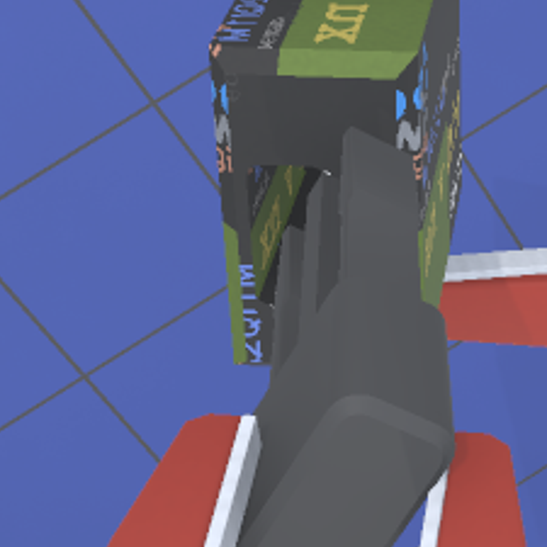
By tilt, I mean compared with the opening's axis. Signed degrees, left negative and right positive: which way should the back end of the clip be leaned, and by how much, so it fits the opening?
-8.2°

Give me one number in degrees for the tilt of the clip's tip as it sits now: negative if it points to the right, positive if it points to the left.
+8.2°

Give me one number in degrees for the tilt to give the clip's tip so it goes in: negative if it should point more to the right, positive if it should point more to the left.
-8.2°

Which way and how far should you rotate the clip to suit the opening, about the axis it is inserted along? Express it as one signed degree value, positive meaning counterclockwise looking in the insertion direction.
+31.0°

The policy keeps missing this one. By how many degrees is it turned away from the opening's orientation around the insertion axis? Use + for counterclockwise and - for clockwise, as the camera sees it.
-31.0°

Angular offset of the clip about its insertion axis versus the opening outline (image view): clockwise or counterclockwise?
clockwise

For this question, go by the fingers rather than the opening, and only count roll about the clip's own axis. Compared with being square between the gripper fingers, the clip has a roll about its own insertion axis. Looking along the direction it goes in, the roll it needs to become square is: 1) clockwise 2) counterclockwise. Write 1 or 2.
2

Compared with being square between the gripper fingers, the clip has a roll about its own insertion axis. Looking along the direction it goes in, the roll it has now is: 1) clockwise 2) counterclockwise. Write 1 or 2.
1

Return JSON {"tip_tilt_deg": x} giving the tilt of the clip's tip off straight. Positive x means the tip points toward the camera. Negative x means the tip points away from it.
{"tip_tilt_deg": -2.8}

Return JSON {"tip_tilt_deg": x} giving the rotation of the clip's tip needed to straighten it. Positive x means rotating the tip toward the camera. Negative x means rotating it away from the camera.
{"tip_tilt_deg": 2.8}

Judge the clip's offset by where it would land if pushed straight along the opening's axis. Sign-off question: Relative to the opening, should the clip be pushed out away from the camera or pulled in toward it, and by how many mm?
Out away from the camera, 8.8 mm

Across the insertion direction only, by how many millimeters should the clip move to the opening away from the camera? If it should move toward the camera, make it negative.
+8.8 mm

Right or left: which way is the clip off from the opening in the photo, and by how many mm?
Right, 4.3 mm
